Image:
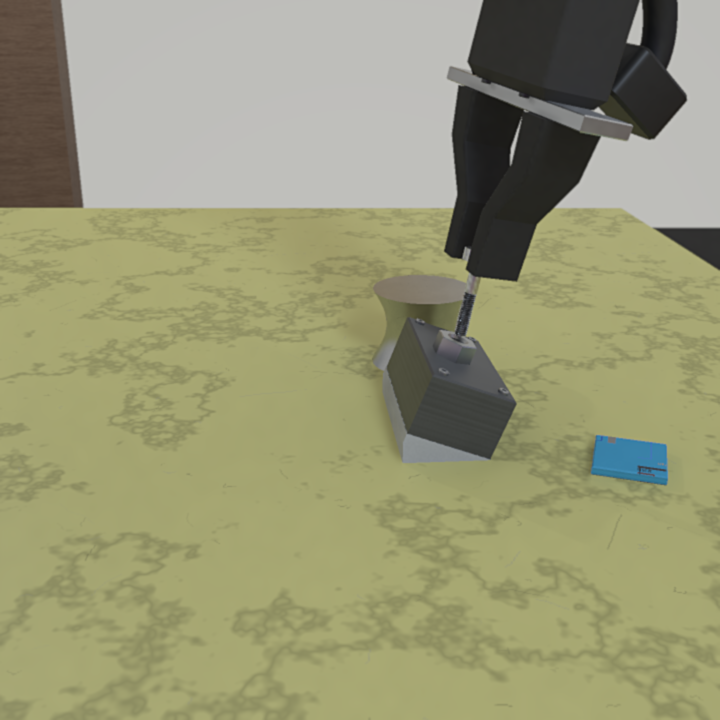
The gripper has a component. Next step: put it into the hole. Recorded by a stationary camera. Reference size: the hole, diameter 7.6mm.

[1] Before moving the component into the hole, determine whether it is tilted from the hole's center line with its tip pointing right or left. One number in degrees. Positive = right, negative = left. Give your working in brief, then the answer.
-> Tip at (459, 335)
20 mm back along its center line: (470, 292)
If it were straight, that would be at (477, 295)
The difference has a component of 7.3 px left
At about 2.26 px/mm, that's 7.3 / 2.26 = 3.2 mm
Its tail end leans asin(3.2 / 20) = 9° that way, so its tip points right
Answer: 9

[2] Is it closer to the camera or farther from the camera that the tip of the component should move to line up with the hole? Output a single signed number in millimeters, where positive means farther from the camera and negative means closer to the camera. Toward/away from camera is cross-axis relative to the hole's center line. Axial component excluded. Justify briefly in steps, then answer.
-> Tip at (459, 335), hole at (458, 338)
Gap along the axis ≈ 1.8 mm
Pushed straight in, it lands at (458, 338)
Its miss has a component of 0.1 px farther from the camera
Scale that way ≈ 0.55 px/mm
Offset = 0.1 / 0.55 = 0.2 mm
Answer: -0.2

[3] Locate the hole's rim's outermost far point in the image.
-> (459, 336)

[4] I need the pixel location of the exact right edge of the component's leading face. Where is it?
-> (466, 336)

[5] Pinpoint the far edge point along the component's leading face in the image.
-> (460, 333)

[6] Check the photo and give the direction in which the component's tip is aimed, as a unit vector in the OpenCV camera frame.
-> [-0.21, 0.93, 0.29]

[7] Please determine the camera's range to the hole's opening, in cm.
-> 39.6 cm

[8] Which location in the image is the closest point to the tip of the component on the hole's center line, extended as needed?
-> (459, 335)
